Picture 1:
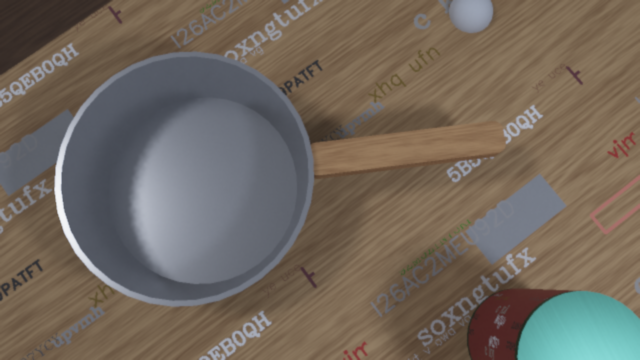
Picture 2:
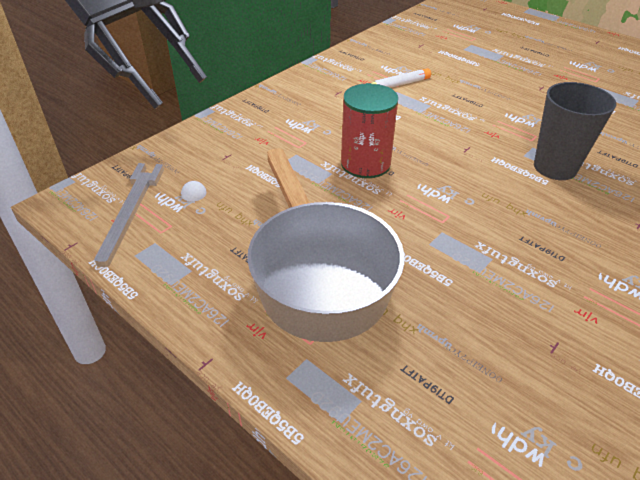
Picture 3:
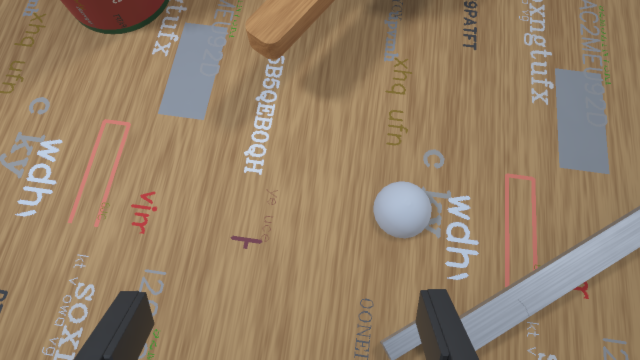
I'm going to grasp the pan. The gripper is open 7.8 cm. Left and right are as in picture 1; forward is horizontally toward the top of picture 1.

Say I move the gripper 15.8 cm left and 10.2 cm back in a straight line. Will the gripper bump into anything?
No.
